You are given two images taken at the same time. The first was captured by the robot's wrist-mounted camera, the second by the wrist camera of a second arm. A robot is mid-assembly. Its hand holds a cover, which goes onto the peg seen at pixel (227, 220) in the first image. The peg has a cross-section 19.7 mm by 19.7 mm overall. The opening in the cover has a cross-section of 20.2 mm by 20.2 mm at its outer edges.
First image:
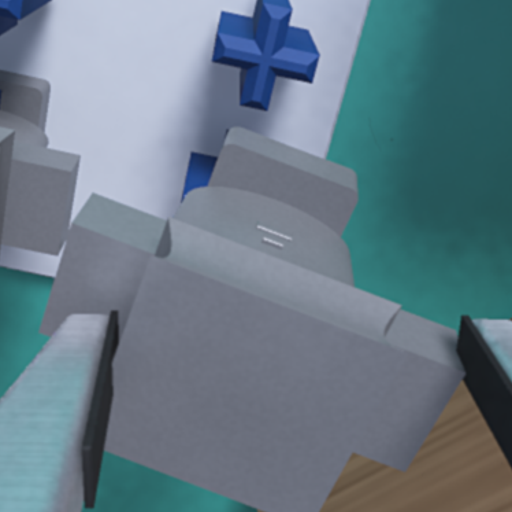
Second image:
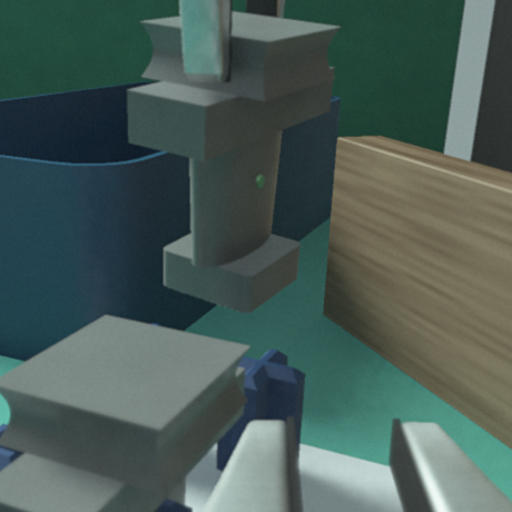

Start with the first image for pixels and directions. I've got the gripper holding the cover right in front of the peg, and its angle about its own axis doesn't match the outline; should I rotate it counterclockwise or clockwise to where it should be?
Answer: Rotate it 7° counterclockwise.
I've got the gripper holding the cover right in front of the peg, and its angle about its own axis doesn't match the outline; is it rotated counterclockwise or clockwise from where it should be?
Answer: It's rotated 7° clockwise from where it should be.
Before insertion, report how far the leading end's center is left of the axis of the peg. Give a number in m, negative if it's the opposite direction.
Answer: -0.008
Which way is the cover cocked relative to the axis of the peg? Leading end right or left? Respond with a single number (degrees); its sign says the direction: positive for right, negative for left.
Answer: 6
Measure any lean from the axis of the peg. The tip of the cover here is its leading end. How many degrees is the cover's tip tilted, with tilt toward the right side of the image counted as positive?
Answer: 6°
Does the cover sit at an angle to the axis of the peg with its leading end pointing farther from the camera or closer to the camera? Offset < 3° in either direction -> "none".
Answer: none
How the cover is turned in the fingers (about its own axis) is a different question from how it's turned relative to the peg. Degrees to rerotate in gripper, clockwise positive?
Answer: -18°
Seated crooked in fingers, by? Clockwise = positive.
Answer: +18°
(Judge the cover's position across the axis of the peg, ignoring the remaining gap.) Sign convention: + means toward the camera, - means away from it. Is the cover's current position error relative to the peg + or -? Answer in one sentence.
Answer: The error is +.
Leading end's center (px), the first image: (271, 206)
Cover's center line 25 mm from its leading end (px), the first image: (259, 272)
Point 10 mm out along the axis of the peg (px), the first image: (226, 240)
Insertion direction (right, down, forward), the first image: [0.05, -0.38, 0.92]
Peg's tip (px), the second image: (262, 362)
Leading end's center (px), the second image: (231, 281)
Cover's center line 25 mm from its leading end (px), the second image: (236, 179)
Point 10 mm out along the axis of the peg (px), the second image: (264, 322)
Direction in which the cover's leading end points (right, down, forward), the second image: [-0.06, 0.86, 0.50]
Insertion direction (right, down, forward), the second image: [-0.04, 0.92, 0.40]
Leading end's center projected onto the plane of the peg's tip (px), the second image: (229, 343)
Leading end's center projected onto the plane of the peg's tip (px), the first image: (268, 176)
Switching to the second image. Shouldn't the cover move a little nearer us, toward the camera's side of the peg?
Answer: Yes
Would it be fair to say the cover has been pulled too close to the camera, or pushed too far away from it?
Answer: pushed
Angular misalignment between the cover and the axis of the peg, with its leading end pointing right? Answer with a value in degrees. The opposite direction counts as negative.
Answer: -1
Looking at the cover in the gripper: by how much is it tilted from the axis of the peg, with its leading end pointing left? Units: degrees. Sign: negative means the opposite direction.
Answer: 1
